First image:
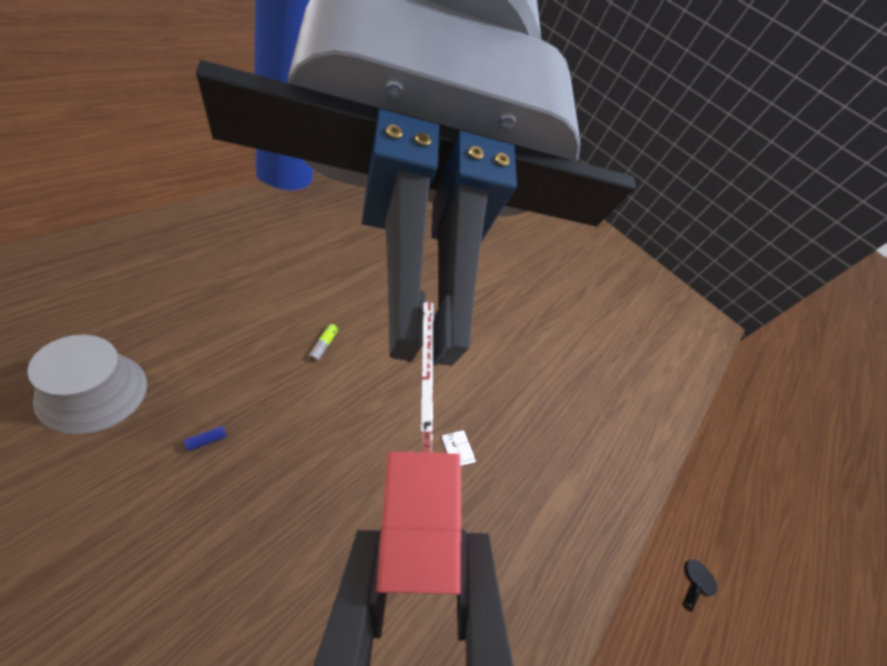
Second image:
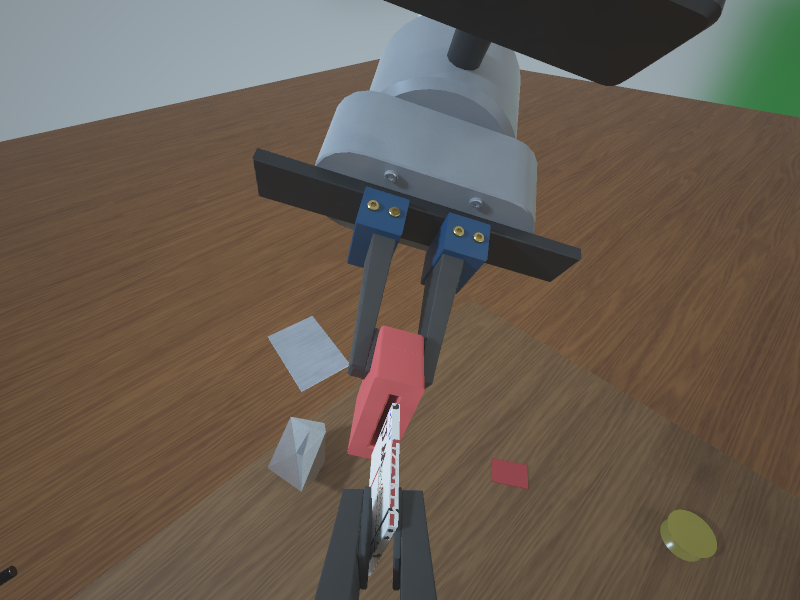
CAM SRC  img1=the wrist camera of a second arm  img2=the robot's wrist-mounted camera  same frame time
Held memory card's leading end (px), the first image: (427, 444)
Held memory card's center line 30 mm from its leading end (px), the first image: (428, 332)
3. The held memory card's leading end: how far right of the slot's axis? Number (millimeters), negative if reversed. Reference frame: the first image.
-0.1
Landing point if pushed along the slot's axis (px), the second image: (386, 416)
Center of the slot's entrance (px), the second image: (383, 423)
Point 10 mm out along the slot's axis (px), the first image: (428, 427)
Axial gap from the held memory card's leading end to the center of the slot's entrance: 4.9 mm
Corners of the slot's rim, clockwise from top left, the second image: (390, 395), (399, 397), (377, 448), (368, 446)
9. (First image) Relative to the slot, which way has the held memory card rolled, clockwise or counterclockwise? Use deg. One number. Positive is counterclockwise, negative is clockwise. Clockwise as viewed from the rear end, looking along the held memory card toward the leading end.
1
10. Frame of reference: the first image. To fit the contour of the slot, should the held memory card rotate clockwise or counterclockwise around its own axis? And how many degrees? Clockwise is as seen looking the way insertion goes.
Clockwise, 1°
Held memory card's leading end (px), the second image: (385, 430)
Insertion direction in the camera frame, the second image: [0.04, -0.54, 0.84]
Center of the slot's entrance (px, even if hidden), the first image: (426, 468)
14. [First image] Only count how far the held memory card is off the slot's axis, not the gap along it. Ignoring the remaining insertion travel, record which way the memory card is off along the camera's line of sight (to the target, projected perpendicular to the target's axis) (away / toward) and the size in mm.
Toward, 3.4 mm
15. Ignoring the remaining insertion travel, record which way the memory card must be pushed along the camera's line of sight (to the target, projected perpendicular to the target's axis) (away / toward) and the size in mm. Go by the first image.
Away, 3.4 mm
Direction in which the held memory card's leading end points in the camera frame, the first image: [0.00, 0.88, -0.47]
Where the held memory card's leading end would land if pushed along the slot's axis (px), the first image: (426, 466)
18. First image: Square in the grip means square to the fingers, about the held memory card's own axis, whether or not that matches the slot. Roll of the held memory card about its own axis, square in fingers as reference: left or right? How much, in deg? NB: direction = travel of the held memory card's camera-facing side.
Left, 15°
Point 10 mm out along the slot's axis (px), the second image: (380, 452)
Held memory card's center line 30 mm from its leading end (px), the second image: (379, 543)
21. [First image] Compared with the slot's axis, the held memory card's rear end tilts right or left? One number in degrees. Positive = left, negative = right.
1
